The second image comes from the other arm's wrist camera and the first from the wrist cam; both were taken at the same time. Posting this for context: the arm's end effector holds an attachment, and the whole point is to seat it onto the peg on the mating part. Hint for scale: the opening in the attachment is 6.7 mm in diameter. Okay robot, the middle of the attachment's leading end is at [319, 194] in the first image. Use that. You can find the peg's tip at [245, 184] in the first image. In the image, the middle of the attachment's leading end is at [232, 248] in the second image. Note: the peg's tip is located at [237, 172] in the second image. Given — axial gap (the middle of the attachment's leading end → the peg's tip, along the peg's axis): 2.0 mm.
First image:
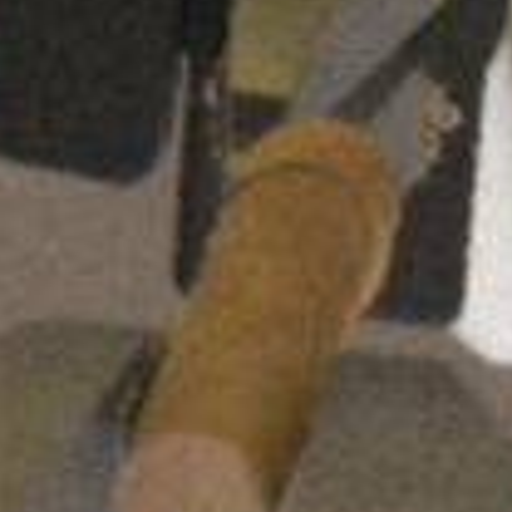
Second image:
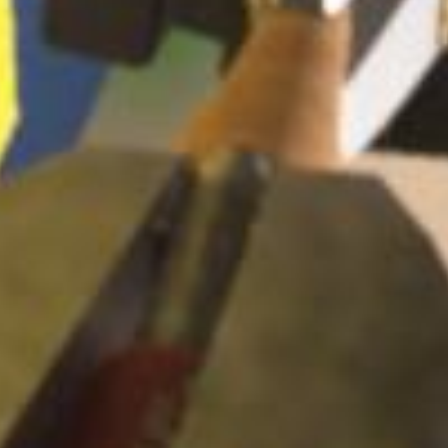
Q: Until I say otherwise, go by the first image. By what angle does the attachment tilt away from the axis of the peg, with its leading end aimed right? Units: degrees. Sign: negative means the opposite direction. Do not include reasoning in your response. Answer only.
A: +1

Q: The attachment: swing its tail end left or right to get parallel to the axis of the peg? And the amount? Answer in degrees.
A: right, 1°

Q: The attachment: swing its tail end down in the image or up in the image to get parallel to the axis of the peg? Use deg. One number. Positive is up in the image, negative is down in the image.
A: +1

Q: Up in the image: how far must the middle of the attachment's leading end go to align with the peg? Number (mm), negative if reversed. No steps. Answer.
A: +0.5
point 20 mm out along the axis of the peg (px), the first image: [219, 232]
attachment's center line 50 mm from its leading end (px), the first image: [254, 352]
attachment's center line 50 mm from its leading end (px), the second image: [290, 76]
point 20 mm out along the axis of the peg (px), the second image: [261, 102]
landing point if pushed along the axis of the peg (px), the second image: [229, 257]
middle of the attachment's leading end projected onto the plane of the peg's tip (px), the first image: [320, 190]

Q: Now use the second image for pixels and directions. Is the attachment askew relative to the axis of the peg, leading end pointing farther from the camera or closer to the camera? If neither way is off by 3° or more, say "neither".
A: neither
